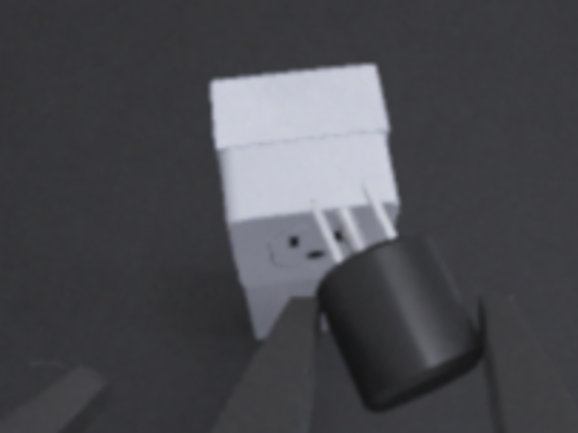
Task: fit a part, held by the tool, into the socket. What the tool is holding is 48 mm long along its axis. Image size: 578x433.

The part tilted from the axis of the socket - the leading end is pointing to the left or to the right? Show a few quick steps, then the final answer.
Leading end at (340, 202)
30 mm back along its center line: (393, 316)
If it were straight, that would be at (361, 323)
The difference has a component of 33.3 px to the right
At about 4.51 px/mm, that's 33.3 / 4.51 = 7.4 mm
Its rear end leans asin(7.4 / 30) = 14° that way, so its leading end points to the left
Final answer: left
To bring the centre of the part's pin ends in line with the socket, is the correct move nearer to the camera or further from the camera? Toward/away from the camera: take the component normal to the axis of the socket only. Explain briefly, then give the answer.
Leading end at (340, 202), socket at (315, 246)
Gap along the axis ≈ 7.4 mm
Pushed straight in, it lands at (335, 174)
Its miss has a component of 67.0 px nearer to the camera
Scale that way ≈ 1.67 px/mm
Offset = 67.0 / 1.67 = 40.1 mm
Final answer: further
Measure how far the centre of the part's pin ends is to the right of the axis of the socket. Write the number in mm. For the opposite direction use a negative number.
8.2
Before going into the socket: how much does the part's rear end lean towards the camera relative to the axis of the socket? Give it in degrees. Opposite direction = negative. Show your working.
If it were straight, the part would be seen about 63° from end-on
It's seen about 69° from end-on
Its rear end leans 69 - 63 = 6° further from the camera, so its leading end points nearer to the camera
Final answer: -6
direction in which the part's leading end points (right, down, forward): [-0.41, -0.87, 0.28]
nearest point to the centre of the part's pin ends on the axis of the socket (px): (319, 270)
